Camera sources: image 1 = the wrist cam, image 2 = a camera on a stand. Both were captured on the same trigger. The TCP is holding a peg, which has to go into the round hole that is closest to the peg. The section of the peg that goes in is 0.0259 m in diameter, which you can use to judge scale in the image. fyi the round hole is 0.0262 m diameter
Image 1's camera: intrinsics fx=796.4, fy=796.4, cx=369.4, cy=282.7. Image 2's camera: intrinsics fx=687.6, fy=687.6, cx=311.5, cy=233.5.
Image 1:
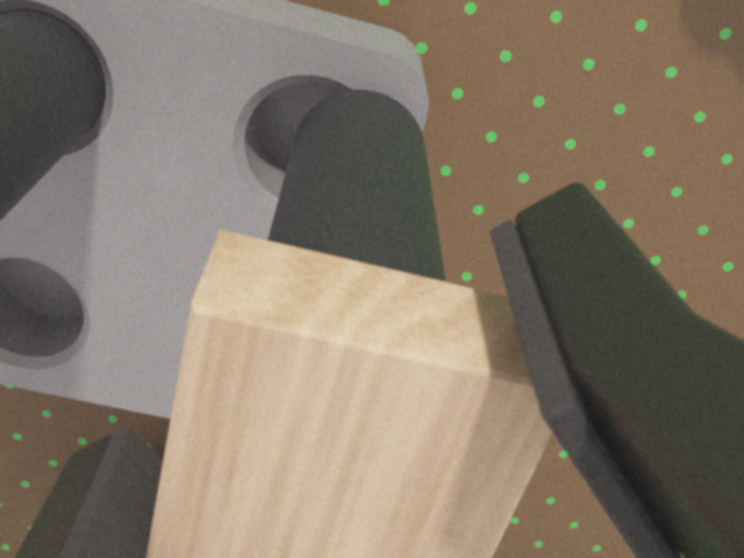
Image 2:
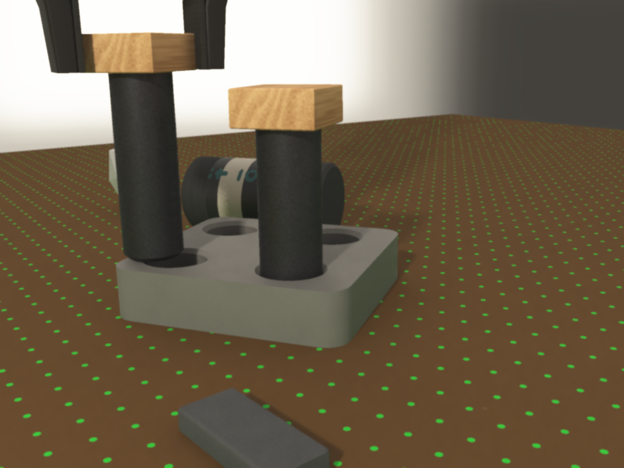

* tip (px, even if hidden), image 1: (359, 151)
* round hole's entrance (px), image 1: (308, 150)
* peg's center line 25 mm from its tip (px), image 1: (356, 202)
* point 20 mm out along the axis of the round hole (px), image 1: (300, 190)
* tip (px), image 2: (154, 254)
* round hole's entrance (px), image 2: (177, 257)
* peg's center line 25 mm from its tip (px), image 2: (150, 198)
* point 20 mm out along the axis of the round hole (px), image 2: (174, 212)
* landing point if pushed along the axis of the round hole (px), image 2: (154, 257)
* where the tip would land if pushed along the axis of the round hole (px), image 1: (359, 149)
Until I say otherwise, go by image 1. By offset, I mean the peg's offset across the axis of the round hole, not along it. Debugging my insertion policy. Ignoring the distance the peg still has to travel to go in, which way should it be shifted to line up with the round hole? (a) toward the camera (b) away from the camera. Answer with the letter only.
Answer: b
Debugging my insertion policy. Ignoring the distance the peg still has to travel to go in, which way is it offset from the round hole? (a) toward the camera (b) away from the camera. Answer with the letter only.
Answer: a
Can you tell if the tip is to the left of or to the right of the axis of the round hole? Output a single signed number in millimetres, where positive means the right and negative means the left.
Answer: 10
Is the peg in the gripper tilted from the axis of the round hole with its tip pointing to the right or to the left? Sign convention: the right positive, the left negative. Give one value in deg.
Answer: 0
